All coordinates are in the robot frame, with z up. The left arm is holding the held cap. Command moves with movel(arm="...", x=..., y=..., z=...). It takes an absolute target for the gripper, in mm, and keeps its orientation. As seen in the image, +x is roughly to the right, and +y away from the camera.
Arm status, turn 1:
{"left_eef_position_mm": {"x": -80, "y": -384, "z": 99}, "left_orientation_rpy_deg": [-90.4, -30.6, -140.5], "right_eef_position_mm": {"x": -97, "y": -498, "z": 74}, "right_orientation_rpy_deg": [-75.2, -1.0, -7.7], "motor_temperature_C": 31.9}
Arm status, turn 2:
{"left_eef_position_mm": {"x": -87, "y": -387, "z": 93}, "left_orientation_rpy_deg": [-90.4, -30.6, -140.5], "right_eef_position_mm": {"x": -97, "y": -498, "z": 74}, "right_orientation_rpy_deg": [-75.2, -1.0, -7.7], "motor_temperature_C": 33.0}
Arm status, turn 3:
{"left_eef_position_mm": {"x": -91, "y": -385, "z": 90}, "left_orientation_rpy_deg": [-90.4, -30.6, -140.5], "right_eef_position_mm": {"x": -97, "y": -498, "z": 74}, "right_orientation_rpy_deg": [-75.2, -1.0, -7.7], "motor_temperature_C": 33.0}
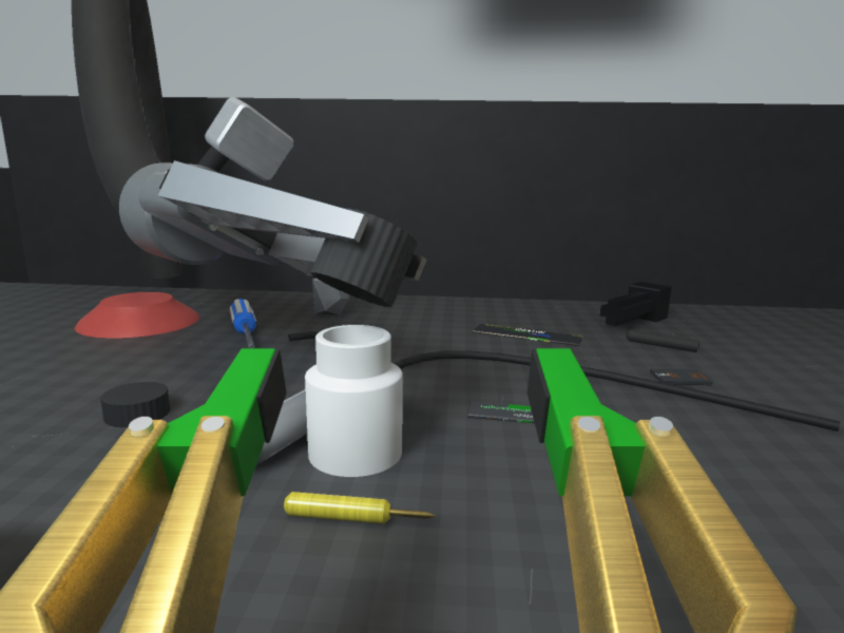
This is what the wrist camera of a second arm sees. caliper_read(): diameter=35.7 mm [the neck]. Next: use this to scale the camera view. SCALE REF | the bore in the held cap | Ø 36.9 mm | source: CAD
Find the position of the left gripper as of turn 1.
{"x": -80, "y": -384, "z": 99}
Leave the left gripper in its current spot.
movel(arm="left", x=-91, y=-385, z=90)
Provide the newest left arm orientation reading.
[-90.4, -30.6, -140.5]
